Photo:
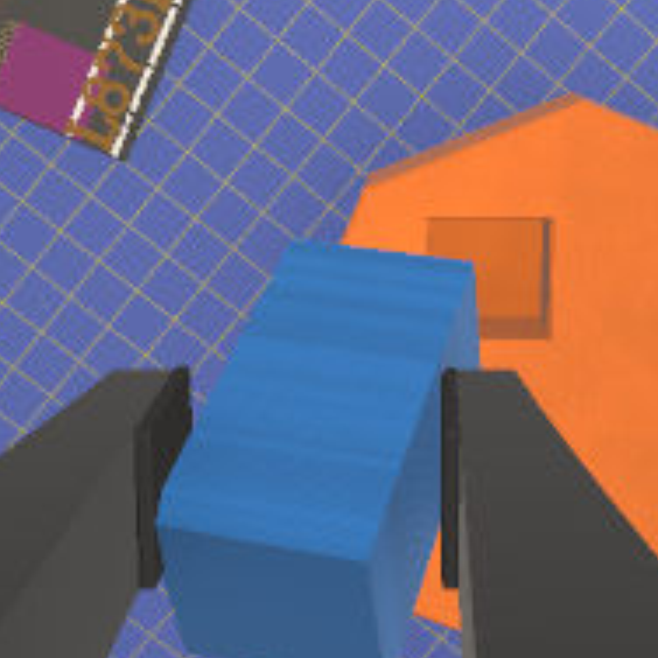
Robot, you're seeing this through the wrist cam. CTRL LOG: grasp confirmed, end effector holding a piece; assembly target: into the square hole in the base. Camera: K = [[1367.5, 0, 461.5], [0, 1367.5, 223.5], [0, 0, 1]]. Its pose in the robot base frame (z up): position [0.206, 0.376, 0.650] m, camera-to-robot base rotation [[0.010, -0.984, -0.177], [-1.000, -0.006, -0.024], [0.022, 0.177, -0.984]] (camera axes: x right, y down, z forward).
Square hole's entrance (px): (488, 280)
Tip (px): (389, 318)
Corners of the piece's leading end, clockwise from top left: (291, 238), (474, 261), (482, 394), (314, 369)
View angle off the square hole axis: 13°
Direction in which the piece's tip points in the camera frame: [0.24, -0.64, 0.73]
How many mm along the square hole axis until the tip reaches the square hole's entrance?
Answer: Hard to tell from nearly end-on: roughly 72 to 100 mm. A side view would help.
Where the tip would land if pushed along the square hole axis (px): (403, 205)
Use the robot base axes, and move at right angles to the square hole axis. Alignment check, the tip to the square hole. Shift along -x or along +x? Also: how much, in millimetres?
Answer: -x, 14.9 mm
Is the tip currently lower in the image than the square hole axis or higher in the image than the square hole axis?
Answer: Higher
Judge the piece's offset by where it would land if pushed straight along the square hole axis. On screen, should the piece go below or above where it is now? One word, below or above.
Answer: below
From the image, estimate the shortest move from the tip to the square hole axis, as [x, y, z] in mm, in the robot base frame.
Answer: [-14.9, -16.7, 0.0]
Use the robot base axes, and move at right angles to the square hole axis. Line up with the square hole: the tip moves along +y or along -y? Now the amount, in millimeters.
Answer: -y, 16.7 mm
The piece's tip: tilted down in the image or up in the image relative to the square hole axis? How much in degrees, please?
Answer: Up, 30°
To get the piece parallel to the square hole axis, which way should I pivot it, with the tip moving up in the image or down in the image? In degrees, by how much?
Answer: Down, 30°
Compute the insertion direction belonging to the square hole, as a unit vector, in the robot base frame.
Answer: [0.00, 0.00, -1.00]
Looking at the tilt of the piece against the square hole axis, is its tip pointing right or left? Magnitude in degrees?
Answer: Right, 15°
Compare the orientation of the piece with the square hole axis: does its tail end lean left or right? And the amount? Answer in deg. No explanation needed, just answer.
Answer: Left, 15°
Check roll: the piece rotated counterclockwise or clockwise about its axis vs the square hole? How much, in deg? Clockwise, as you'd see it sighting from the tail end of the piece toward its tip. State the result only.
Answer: 0°
